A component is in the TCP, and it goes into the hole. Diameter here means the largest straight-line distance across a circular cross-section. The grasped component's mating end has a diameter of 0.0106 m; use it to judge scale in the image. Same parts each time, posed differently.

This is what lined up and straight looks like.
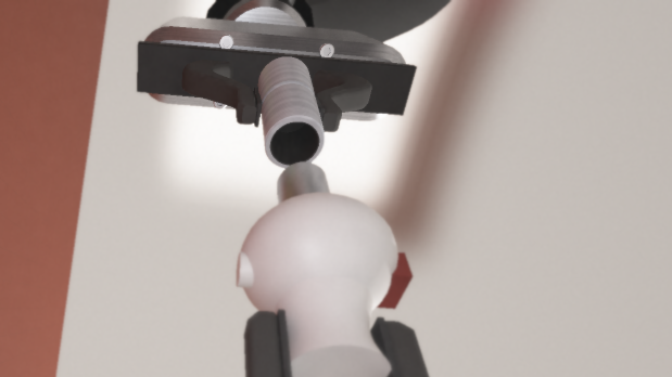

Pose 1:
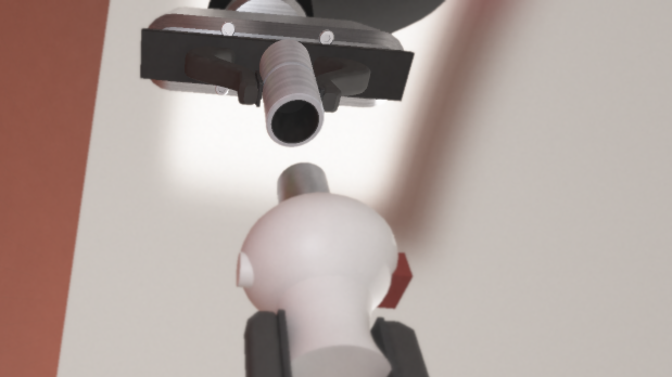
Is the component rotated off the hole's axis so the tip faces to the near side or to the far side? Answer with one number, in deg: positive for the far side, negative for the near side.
0

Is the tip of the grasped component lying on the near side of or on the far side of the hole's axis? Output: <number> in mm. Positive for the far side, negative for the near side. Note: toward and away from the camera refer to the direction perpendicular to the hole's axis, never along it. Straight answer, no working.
1
